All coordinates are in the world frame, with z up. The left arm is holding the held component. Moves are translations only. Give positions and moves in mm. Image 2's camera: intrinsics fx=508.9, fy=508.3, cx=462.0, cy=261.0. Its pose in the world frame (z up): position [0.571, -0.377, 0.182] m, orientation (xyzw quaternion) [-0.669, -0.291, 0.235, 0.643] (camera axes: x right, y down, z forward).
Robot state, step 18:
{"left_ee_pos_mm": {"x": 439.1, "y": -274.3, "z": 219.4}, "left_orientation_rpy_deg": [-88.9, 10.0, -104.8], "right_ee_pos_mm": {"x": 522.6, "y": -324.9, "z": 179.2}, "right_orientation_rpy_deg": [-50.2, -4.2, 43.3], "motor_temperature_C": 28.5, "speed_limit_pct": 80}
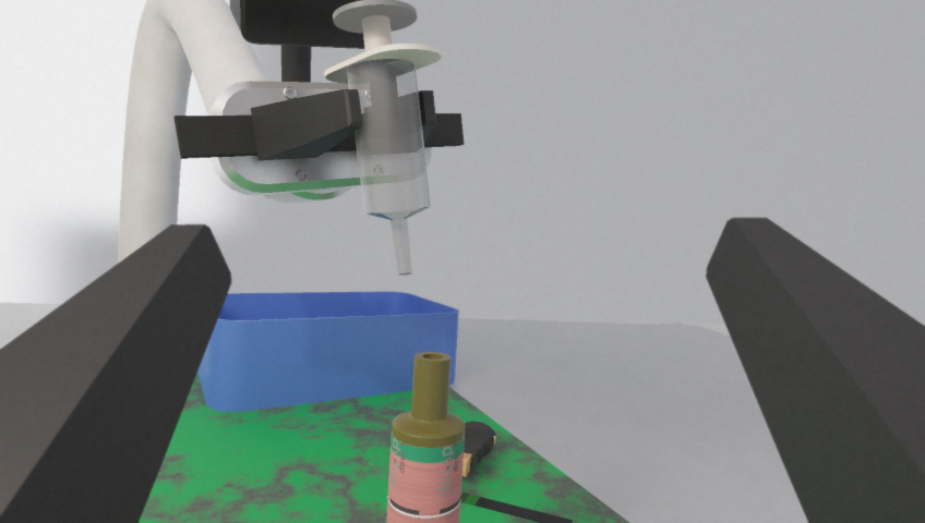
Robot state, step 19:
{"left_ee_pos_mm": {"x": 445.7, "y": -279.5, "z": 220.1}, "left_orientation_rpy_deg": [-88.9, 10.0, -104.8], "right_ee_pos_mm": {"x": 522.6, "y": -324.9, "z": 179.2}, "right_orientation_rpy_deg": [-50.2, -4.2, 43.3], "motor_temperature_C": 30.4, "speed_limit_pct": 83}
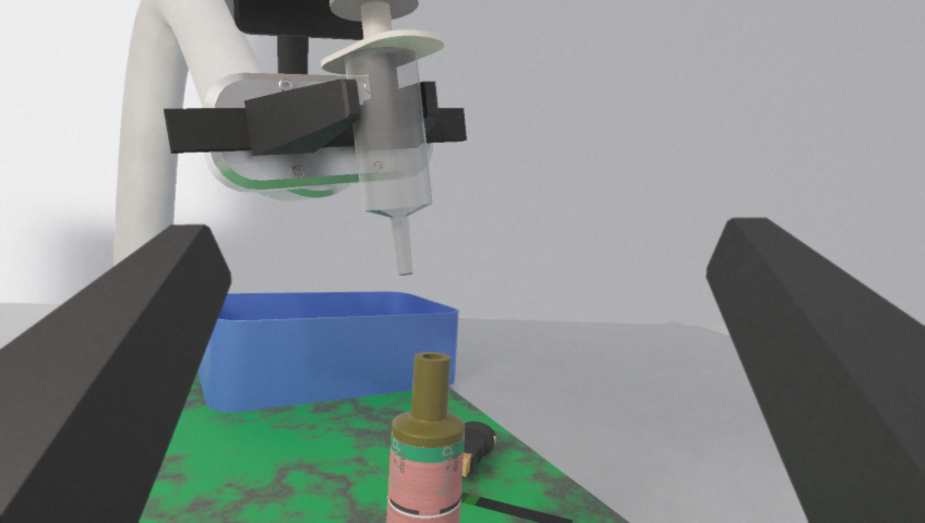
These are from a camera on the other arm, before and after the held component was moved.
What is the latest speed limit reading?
83%

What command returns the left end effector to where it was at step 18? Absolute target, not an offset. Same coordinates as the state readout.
{"x": 439.1, "y": -274.3, "z": 219.4}

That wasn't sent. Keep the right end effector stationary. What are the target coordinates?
{"x": 522.6, "y": -324.9, "z": 179.2}
